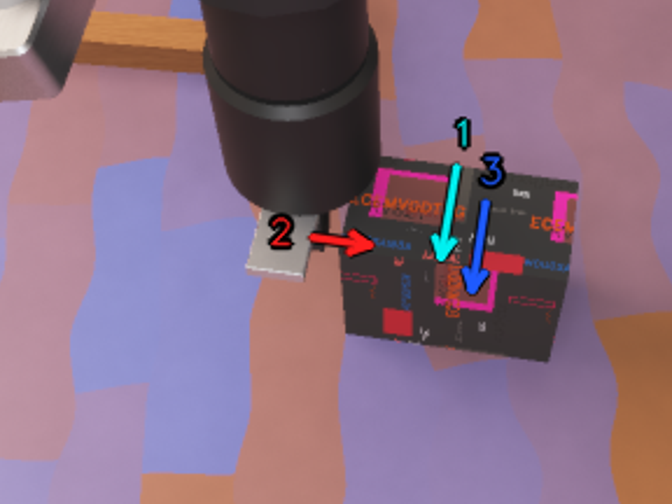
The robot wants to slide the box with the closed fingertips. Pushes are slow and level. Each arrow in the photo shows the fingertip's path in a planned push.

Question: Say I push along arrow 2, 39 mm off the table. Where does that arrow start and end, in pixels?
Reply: From (312, 237) to (369, 245)

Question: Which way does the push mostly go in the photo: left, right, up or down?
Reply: right

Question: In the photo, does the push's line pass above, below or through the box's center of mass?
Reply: Through it

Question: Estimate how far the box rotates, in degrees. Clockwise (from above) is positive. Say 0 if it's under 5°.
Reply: 0
